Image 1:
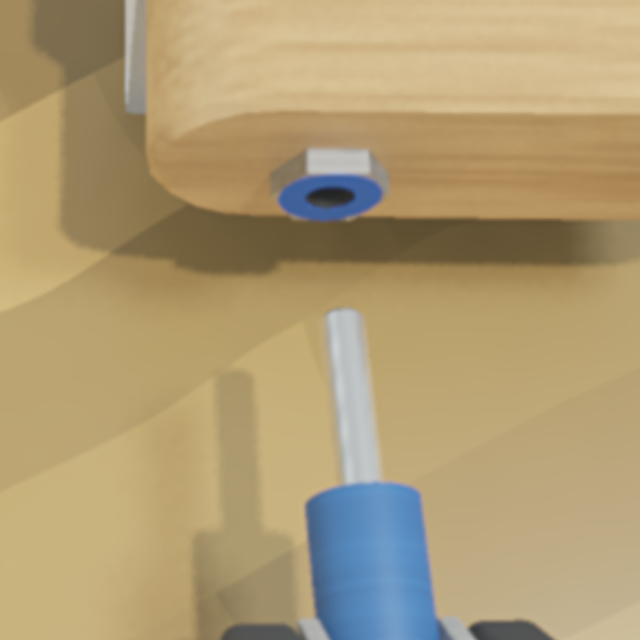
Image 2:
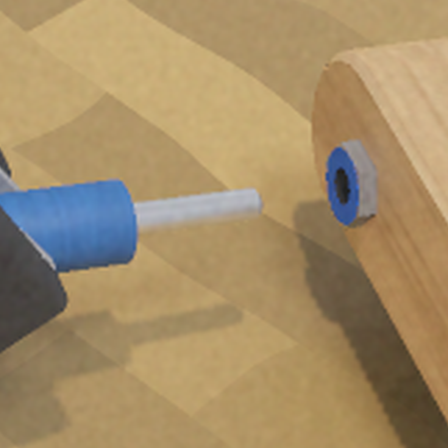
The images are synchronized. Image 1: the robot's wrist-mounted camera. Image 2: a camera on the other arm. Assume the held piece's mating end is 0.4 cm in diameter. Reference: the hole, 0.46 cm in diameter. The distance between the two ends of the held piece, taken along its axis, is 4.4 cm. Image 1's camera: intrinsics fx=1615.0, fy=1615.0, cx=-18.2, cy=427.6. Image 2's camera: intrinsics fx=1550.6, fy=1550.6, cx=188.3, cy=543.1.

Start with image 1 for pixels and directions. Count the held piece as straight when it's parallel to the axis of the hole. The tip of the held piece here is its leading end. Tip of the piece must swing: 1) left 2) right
2

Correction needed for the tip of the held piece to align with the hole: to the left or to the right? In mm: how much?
left, 0.6 mm

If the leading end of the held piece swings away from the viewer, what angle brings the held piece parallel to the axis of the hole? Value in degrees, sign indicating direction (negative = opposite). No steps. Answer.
-4

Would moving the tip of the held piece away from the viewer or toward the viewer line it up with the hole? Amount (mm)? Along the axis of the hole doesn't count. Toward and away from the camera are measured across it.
toward, 0.2 mm
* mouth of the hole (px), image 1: [330, 197]
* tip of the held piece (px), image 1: [341, 314]
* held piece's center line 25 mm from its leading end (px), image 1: [371, 580]
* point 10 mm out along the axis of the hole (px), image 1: [333, 297]
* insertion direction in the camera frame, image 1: [0.03, -0.95, 0.32]
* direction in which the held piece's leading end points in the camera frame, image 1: [-0.01, -0.92, 0.39]
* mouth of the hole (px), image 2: [342, 186]
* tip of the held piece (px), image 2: [257, 203]
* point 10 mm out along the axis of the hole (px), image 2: [268, 197]
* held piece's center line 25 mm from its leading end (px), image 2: [65, 229]
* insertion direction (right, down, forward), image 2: [0.94, -0.20, 0.28]
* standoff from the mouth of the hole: 11.6 mm
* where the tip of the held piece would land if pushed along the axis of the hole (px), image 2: [343, 190]
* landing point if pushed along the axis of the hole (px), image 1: [336, 197]

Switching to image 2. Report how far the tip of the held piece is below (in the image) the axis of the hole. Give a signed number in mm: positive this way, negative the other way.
0.5
